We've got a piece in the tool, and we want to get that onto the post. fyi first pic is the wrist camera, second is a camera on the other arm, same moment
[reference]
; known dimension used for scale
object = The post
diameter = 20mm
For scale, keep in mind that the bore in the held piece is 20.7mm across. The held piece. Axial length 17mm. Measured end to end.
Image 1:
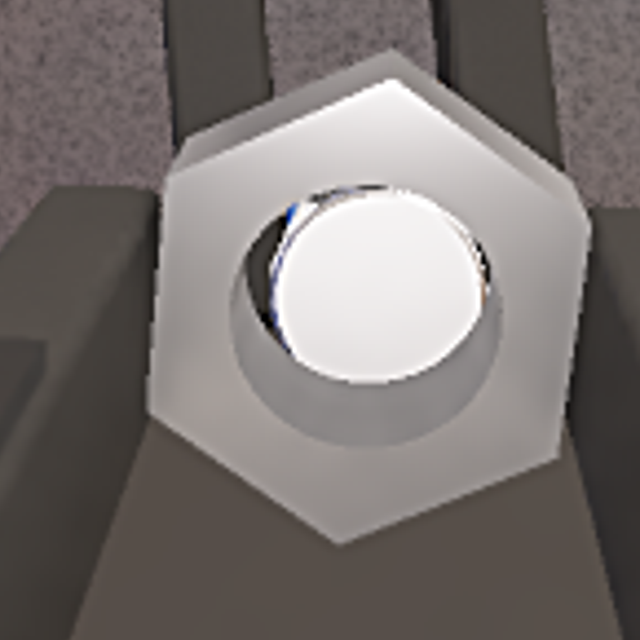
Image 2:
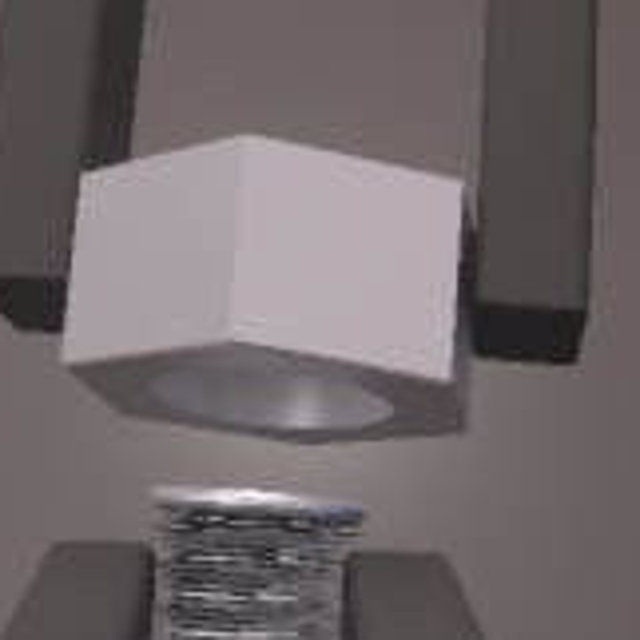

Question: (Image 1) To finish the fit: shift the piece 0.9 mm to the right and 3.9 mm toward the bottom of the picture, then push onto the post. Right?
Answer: No. Tilt the piece's back end 7° toward the top of the picture, pivoting on its leading end. Then make that move, and slide it straight on.

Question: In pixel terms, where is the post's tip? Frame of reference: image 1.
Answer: (378, 298)

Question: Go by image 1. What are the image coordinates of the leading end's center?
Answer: (367, 265)

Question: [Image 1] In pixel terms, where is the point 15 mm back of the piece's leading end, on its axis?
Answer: (365, 312)

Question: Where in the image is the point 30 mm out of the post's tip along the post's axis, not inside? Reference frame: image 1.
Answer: (378, 353)

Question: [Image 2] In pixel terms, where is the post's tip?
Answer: (258, 496)

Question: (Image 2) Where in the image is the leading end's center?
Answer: (271, 400)

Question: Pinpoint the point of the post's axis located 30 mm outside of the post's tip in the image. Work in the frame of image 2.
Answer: (281, 161)

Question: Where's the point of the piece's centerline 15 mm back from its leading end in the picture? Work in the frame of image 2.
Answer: (285, 234)

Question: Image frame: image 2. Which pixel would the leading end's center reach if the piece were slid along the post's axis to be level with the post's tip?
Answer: (264, 495)

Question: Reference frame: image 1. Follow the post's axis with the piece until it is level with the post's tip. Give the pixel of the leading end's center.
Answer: (368, 254)
